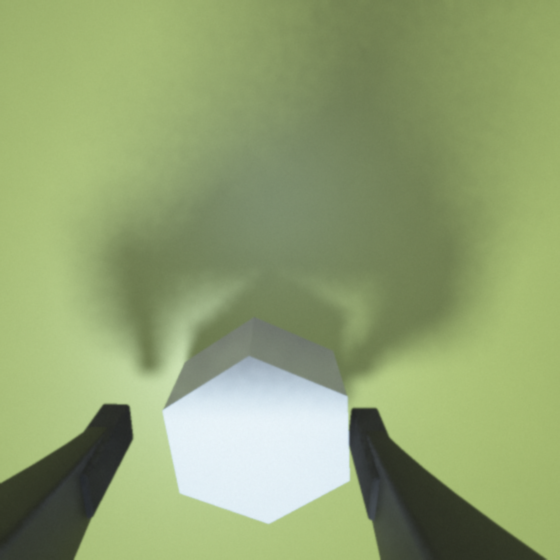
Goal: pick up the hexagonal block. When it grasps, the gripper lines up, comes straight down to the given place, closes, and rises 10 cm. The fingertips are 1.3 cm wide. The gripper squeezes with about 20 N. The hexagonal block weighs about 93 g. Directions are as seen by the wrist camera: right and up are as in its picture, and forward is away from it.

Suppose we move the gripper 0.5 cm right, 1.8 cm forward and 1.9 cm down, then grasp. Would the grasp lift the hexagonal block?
Yes

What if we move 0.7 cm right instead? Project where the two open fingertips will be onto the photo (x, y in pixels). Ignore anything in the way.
(150, 422) and (366, 424)

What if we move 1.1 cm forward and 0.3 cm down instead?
(143, 420) and (343, 423)

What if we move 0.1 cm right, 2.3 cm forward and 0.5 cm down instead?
(156, 412) and (340, 415)
